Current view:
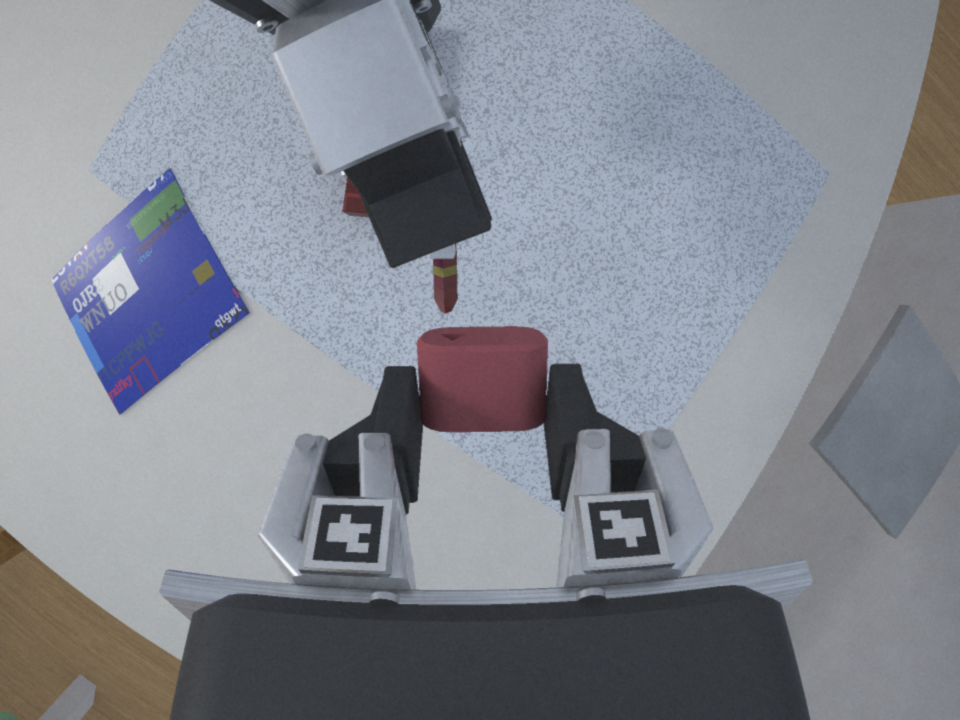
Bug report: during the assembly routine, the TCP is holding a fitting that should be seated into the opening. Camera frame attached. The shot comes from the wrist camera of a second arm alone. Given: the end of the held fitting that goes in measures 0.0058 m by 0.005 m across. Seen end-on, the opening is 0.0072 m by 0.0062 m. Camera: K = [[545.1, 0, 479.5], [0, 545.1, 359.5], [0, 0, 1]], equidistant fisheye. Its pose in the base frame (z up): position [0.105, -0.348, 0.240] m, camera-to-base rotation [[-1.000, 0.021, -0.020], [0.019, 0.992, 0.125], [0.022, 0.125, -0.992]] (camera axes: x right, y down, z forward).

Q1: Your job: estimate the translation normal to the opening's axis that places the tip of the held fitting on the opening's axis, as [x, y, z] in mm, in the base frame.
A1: [-1.7, 0.0, 0.1]
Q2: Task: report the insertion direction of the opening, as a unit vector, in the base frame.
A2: [0.00, 0.98, -0.21]
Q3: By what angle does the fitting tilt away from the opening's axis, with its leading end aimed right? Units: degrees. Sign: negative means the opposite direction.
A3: 0
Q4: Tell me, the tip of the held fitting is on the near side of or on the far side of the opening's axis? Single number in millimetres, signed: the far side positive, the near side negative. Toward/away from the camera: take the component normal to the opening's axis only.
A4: +0.1
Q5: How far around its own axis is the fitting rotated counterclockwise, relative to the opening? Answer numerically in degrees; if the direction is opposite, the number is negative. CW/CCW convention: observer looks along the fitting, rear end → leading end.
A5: -2
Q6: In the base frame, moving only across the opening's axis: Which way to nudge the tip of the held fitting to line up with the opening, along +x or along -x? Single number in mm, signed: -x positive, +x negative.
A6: +1.7
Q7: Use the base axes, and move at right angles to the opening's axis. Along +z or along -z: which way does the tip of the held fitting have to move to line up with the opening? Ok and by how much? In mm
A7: +z, 0.1 mm
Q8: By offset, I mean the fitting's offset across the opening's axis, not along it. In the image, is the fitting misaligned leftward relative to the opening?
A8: Yes
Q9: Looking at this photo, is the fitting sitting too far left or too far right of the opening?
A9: It's sitting too far left.
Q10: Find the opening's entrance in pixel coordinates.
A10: (453, 335)
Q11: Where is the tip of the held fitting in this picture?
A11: (445, 312)
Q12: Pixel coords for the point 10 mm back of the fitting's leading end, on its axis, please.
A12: (444, 271)
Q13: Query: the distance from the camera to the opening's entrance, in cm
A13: 13.4 cm
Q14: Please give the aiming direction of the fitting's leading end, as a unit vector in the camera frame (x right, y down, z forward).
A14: [0.01, 0.94, 0.34]
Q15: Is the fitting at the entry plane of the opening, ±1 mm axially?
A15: No
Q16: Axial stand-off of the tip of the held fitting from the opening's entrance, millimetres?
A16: 6.0 mm
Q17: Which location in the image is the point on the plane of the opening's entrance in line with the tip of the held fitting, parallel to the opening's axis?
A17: (446, 335)
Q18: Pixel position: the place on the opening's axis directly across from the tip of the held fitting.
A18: (452, 312)
